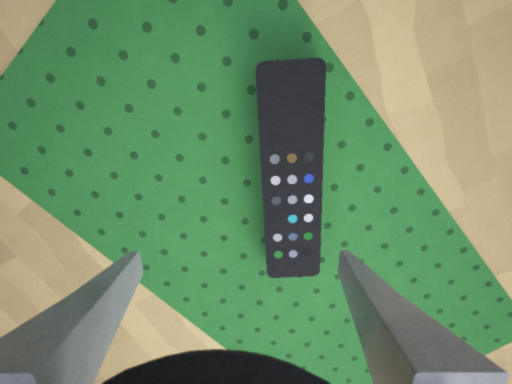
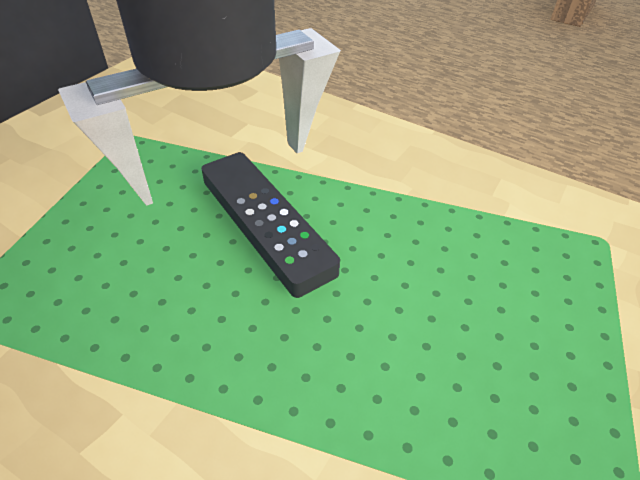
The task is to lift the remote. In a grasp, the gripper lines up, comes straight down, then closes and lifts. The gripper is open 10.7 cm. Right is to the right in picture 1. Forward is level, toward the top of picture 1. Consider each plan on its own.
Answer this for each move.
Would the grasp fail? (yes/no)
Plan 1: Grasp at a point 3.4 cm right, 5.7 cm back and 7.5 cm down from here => no
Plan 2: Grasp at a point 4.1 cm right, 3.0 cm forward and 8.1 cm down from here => no
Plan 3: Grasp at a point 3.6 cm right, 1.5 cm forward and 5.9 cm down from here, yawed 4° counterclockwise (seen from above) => yes
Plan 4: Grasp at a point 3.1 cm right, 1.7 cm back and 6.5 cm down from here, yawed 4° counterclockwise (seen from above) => yes
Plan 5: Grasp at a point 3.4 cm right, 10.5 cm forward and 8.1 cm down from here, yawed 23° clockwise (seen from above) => yes
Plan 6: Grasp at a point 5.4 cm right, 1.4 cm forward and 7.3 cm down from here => no
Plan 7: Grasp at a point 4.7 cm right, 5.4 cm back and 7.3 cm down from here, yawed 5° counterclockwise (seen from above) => no
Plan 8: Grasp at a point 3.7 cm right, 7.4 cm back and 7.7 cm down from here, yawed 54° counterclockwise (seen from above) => yes
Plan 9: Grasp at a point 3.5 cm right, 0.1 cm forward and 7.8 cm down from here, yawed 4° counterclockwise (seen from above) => no
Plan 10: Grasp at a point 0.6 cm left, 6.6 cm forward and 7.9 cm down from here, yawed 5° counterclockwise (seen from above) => yes
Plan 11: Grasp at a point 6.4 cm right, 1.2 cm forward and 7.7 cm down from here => no
